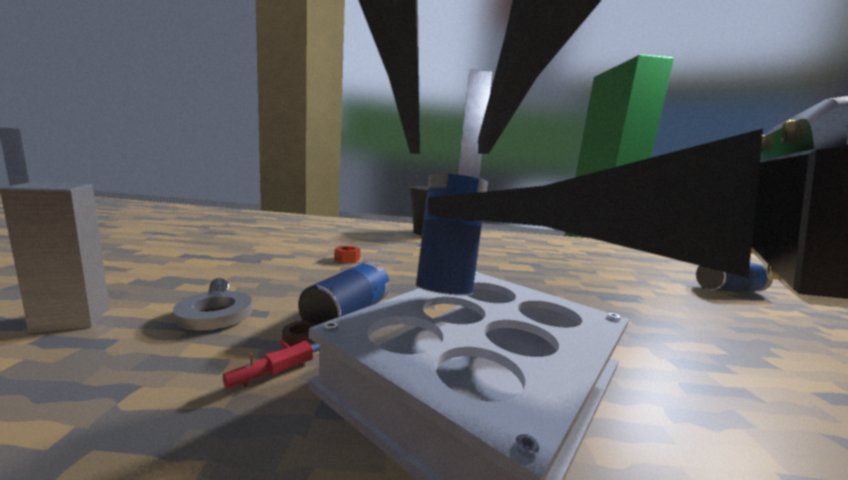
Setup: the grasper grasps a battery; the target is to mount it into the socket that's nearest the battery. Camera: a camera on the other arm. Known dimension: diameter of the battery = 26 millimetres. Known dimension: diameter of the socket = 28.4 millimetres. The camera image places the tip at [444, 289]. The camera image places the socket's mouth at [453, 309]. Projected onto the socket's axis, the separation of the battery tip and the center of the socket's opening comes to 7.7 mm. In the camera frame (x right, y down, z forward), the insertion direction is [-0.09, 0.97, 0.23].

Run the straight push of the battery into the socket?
No. Tilt the battery's back end 11° nearer to the camera, pivoting on its tip. Shift the battery 5.3 mm to the right and 2.8 mm nearer to the camera. Then slide it straight in.
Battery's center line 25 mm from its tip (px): [451, 234]
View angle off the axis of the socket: 66°
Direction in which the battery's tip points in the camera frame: [-0.13, 0.99, 0.03]
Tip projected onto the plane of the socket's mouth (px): [442, 305]
